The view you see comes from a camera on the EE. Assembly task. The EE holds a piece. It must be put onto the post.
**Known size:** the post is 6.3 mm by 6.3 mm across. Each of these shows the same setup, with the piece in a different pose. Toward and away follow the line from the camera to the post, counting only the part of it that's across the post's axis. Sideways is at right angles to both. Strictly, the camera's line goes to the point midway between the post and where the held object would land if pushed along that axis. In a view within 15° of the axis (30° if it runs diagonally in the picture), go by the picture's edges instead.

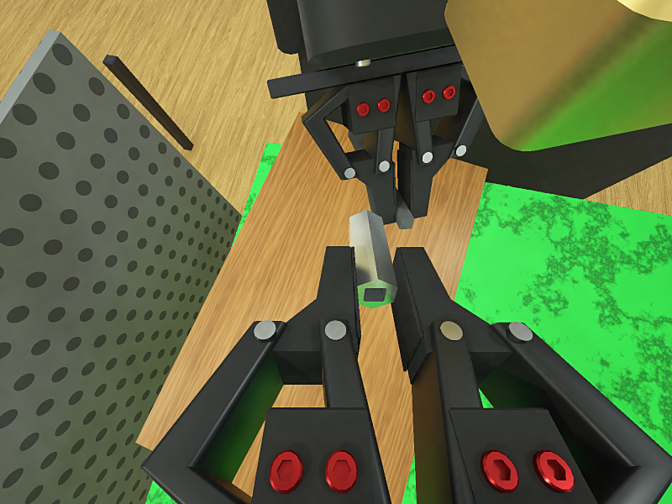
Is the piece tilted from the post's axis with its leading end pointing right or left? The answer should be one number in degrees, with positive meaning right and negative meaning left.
6.3
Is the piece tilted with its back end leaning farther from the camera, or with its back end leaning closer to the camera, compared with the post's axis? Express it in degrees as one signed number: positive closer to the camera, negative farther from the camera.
3.6
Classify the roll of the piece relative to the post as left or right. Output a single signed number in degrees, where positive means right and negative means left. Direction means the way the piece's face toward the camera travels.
-1.4
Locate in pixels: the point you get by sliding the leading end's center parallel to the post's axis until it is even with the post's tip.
(359, 209)
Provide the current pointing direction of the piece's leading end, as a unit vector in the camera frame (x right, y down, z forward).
[0.00, -0.68, 0.74]

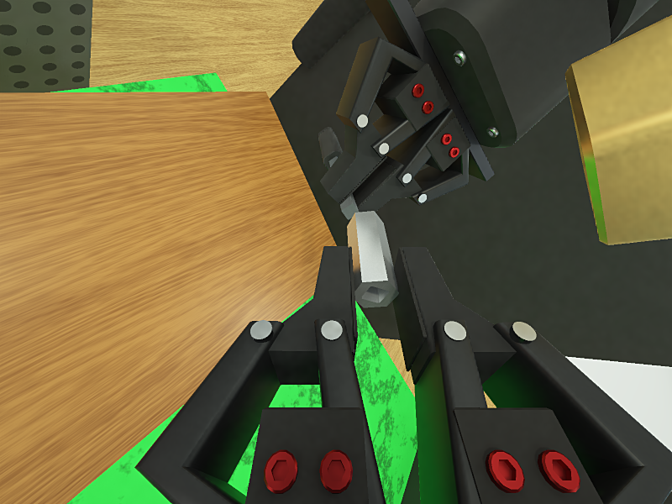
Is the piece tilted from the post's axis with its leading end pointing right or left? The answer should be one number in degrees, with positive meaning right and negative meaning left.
7.4
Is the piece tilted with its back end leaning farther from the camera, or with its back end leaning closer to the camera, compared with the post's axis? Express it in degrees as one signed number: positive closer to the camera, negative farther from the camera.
-2.6
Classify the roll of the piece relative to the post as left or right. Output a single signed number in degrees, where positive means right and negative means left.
-34.2
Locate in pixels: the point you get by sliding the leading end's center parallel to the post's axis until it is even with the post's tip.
(359, 207)
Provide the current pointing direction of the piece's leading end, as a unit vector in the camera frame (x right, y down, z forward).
[0.00, -0.68, 0.74]

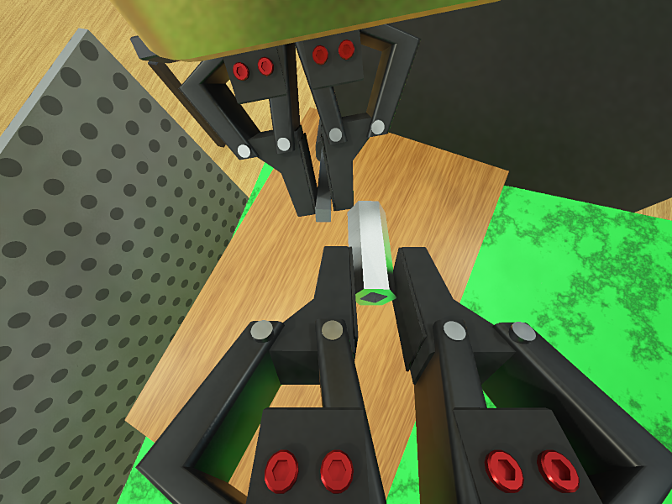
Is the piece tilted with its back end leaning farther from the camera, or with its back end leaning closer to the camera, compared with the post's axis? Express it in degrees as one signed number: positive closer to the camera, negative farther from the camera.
-13.9
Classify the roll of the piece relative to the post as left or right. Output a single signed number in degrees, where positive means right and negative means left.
29.9
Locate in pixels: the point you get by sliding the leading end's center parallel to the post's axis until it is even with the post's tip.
(366, 209)
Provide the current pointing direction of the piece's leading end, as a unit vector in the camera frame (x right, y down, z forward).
[0.00, -0.83, 0.55]

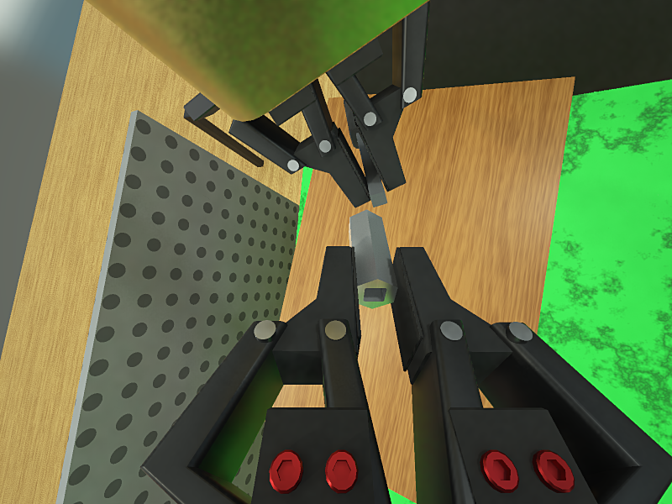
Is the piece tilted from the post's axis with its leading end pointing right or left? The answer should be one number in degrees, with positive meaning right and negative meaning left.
1.1
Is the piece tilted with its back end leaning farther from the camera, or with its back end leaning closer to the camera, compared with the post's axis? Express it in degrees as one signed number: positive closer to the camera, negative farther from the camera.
3.0
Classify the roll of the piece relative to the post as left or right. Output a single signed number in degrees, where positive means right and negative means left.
20.6
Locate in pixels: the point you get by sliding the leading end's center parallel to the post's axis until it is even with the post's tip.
(362, 212)
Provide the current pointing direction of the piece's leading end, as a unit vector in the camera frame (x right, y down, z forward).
[0.00, -0.68, 0.74]

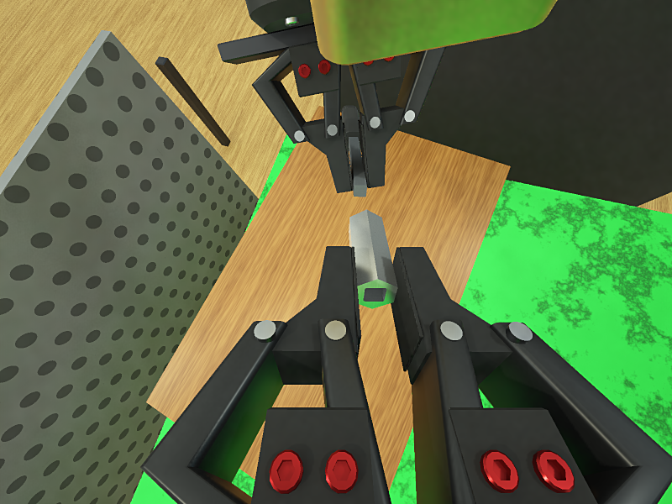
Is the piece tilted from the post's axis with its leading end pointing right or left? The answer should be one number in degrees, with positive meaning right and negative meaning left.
0.0
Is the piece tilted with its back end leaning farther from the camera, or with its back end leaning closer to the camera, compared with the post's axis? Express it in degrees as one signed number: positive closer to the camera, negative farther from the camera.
0.0
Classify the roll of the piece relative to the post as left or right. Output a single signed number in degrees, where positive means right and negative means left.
0.0
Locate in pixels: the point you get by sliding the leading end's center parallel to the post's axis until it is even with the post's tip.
(360, 191)
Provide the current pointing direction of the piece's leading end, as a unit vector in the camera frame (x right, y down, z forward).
[0.00, -0.68, 0.74]

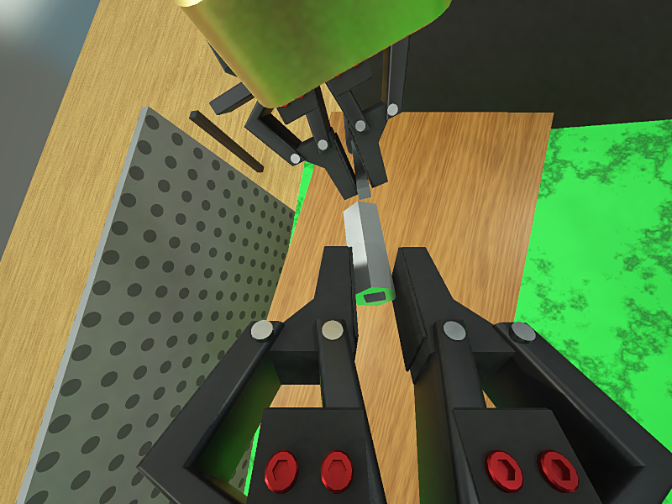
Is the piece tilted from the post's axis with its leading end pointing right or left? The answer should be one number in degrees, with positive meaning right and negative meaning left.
-1.1
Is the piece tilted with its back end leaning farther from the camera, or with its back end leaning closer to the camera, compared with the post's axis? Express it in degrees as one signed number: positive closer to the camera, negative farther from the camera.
-12.6
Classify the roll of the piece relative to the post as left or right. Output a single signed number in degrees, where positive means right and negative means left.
0.0
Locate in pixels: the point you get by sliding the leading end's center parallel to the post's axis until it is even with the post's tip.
(356, 179)
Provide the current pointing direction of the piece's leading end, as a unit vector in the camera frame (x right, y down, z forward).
[-0.06, -0.82, 0.58]

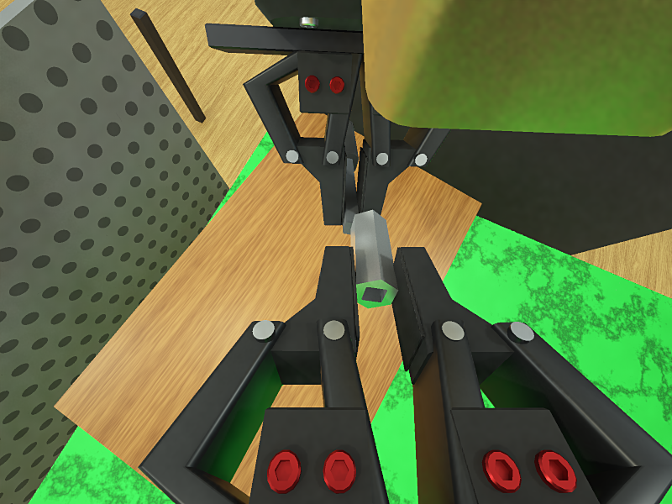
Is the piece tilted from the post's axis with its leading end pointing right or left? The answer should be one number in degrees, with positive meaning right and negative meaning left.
2.4
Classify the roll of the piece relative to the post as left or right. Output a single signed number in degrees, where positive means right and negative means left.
-2.7
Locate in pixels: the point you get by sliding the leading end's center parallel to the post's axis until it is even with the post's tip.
(367, 221)
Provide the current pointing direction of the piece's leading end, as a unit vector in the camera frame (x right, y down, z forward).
[0.04, -0.68, 0.73]

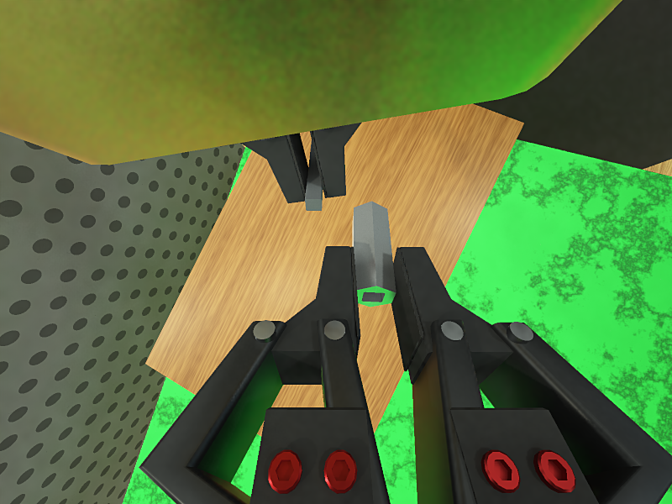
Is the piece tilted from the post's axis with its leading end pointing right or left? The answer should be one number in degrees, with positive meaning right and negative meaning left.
2.3
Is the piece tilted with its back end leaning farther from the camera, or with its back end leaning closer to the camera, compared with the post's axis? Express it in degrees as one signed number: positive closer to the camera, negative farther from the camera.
0.2
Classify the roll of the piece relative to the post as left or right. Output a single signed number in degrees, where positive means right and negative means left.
0.1
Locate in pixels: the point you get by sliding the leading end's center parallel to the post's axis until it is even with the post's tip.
(369, 212)
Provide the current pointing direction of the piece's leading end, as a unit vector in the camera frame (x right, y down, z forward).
[0.04, -0.81, 0.59]
